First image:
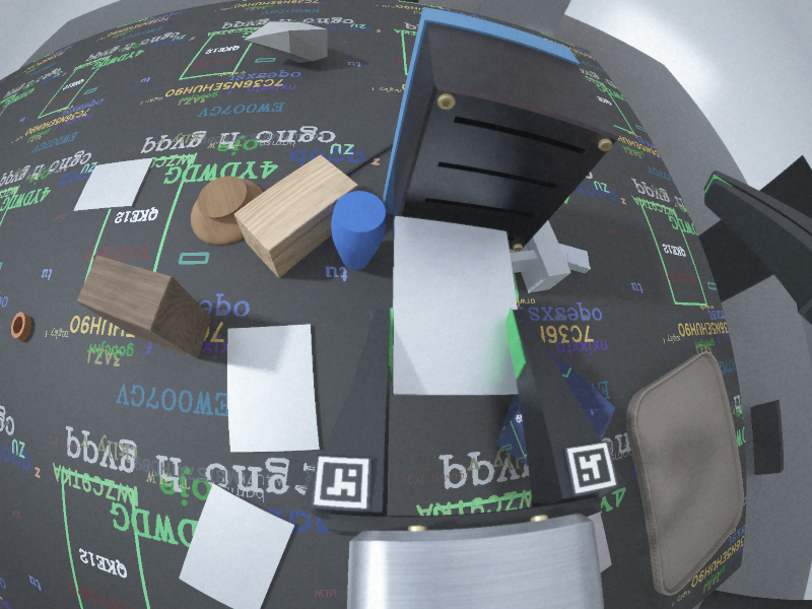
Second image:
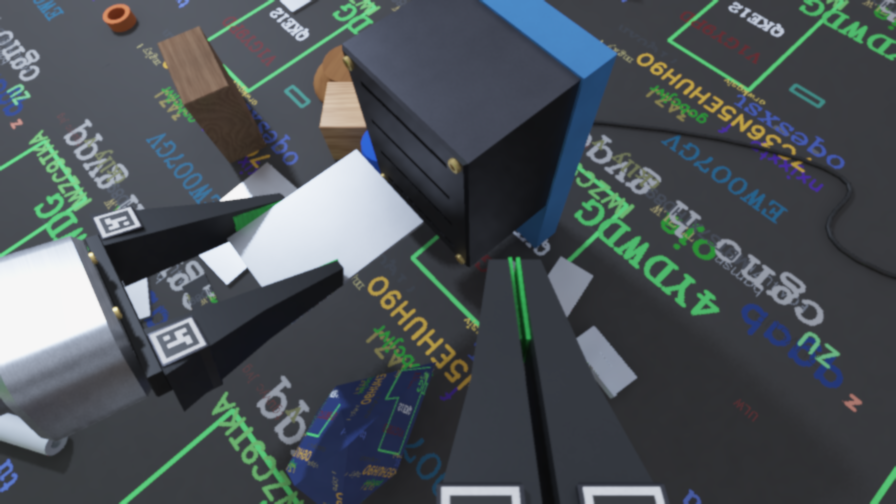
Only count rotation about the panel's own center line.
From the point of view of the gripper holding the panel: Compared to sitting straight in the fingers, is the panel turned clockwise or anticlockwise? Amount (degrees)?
clockwise, 12°

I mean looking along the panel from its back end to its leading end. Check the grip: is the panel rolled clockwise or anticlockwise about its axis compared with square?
clockwise

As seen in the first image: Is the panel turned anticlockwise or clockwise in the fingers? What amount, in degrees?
clockwise, 12°

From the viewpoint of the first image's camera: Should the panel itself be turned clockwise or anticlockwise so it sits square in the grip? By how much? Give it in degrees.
anticlockwise, 12°
